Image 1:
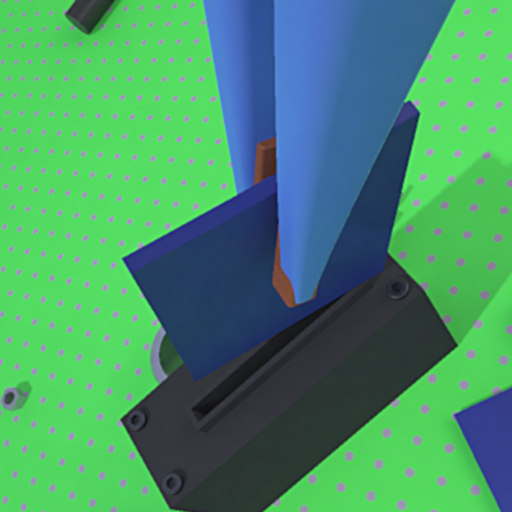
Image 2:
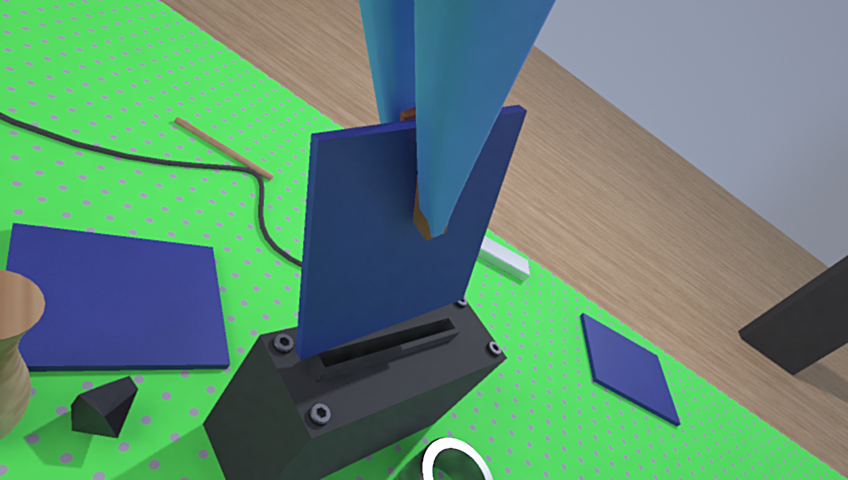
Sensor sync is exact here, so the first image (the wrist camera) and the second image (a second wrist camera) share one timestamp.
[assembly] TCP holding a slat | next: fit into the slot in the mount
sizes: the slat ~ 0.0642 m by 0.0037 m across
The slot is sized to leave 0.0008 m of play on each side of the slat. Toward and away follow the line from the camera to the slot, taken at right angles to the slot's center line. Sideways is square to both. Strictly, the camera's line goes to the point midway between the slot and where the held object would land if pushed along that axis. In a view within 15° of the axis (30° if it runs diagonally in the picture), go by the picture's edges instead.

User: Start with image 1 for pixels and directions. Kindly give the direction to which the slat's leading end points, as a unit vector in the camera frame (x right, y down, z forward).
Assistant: [0.03, 0.36, 0.93]
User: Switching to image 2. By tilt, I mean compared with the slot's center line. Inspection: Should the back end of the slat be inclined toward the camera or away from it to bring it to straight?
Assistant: The back end should be inclined 10° away from the camera.
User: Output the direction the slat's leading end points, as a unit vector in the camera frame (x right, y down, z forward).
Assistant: [-0.19, 0.76, 0.62]
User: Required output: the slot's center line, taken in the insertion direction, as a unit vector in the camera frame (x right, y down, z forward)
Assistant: [-0.53, 0.66, 0.53]
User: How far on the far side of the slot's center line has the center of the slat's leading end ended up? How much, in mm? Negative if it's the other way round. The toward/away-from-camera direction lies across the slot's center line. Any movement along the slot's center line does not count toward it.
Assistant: -7.9
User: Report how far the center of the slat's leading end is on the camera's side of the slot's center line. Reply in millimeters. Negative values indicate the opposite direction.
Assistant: 7.9
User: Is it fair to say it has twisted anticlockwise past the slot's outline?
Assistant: No
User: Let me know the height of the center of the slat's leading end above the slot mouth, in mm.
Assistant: 10.0
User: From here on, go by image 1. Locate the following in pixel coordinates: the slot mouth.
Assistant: [273, 346]
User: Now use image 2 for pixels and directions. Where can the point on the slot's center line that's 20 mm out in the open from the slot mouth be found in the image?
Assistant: [424, 306]
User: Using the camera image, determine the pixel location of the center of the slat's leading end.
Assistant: [386, 323]
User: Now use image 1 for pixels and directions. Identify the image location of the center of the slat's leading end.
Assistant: [288, 319]
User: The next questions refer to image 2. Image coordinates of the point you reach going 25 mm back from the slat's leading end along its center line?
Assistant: [398, 269]
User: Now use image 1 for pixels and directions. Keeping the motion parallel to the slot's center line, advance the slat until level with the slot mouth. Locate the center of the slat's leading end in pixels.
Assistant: [301, 330]
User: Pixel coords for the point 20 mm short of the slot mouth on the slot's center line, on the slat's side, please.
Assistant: [245, 326]
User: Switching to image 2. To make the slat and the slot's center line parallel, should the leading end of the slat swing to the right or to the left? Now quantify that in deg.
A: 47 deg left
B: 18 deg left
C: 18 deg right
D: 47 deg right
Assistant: B
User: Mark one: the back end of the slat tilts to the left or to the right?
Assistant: left
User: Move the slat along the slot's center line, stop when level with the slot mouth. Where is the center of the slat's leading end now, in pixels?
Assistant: [372, 340]
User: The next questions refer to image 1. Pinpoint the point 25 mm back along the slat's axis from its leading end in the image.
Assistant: [285, 287]
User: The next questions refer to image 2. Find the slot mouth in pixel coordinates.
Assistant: [394, 339]
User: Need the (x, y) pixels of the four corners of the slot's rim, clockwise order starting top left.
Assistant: [317, 353], [448, 317], [455, 328], [325, 367]
